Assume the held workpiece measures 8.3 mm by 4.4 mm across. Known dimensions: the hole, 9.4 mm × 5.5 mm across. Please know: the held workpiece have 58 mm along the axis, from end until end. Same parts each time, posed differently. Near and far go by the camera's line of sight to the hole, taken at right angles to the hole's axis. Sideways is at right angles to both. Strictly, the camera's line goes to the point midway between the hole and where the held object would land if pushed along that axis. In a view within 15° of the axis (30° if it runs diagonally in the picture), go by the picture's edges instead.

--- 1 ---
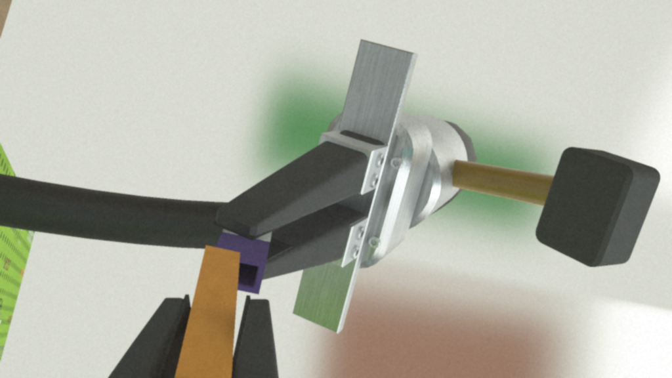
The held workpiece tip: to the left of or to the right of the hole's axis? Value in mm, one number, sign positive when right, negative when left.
-4.9
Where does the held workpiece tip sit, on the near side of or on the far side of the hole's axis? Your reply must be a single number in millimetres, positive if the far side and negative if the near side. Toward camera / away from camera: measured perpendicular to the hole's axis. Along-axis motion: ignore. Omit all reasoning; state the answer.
-3.4
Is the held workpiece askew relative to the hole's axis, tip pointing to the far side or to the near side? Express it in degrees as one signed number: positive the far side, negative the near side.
4
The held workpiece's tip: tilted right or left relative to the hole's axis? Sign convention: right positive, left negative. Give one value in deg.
-4
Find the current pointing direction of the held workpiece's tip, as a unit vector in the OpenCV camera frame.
[-0.13, -0.24, 0.96]

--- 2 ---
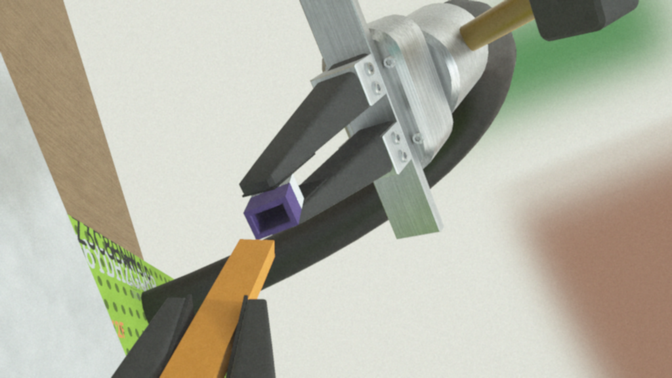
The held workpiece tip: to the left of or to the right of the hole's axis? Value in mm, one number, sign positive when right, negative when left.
-0.8
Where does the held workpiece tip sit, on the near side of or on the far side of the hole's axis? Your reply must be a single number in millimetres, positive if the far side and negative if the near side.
-1.2
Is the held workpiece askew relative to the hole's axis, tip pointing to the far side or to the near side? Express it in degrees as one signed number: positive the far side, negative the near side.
-3
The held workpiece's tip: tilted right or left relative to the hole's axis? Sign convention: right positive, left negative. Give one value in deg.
3
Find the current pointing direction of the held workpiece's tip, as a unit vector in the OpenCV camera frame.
[0.08, -0.32, 0.94]

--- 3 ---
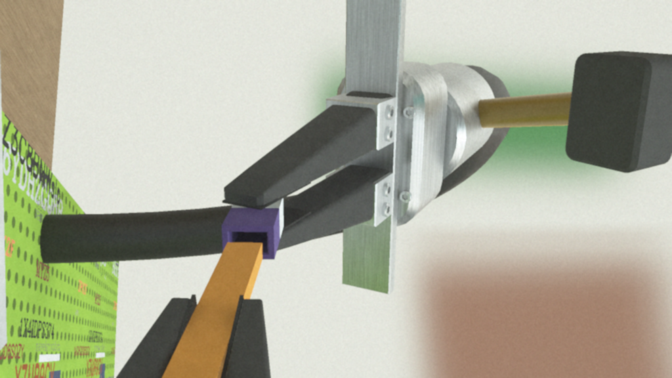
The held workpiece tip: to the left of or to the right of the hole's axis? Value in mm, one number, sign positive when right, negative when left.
0.0
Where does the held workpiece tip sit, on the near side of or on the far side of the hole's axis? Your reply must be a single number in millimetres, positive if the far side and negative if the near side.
0.0
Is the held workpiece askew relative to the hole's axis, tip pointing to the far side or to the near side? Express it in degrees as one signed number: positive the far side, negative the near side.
0
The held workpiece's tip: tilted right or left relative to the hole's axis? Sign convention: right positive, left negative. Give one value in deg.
0
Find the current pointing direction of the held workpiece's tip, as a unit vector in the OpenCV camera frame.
[0.01, -0.30, 0.96]

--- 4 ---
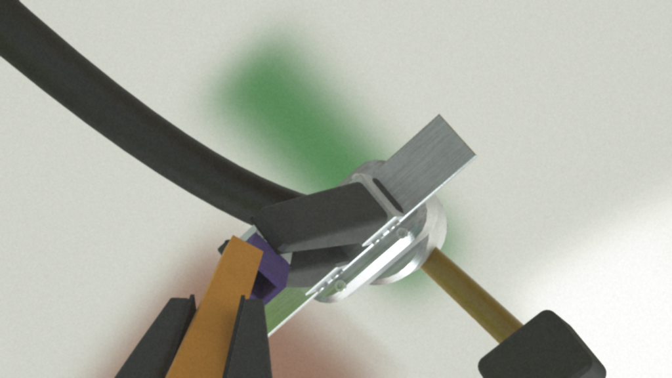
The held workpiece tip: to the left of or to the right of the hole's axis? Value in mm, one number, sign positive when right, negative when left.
-4.8
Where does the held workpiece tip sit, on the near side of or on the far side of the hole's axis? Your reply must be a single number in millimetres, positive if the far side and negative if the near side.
-7.3
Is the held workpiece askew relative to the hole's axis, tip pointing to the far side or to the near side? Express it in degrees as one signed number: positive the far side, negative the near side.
0
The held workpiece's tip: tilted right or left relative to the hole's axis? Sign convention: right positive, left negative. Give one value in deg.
0
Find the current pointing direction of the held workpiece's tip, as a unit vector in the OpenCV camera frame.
[0.01, -0.30, 0.95]

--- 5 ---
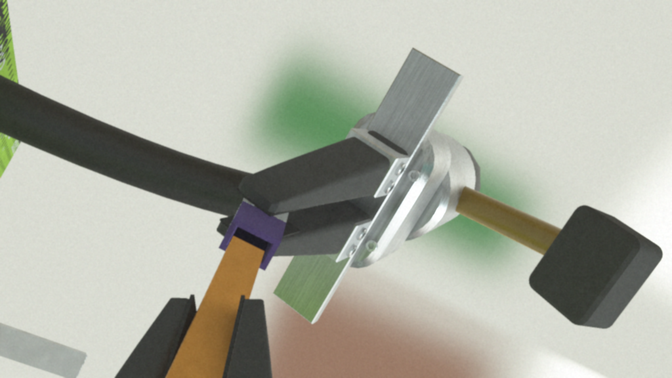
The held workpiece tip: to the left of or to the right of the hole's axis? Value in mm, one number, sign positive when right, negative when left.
-0.5
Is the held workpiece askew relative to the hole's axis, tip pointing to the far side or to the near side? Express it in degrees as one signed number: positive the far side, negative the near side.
0
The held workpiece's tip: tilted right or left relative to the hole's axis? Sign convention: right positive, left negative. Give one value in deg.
0
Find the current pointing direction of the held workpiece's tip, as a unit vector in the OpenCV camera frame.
[0.01, -0.30, 0.96]

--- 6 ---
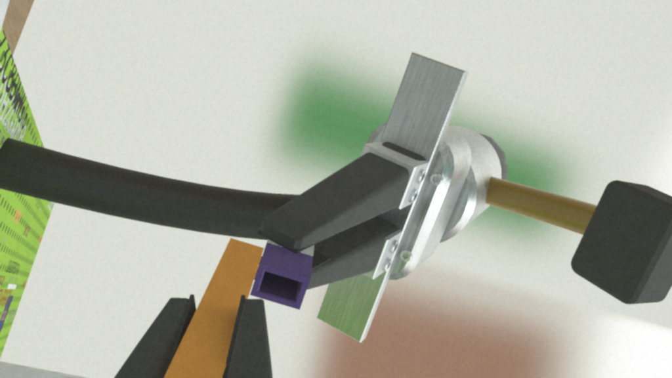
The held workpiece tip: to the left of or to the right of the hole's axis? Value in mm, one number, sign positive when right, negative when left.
-10.7
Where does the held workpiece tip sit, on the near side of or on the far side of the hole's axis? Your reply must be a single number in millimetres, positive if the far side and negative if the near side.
-6.9
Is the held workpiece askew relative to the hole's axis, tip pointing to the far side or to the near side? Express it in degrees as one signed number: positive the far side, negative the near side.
0
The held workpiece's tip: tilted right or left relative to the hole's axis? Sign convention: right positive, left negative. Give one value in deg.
0
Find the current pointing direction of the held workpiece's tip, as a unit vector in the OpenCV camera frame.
[0.01, -0.30, 0.96]
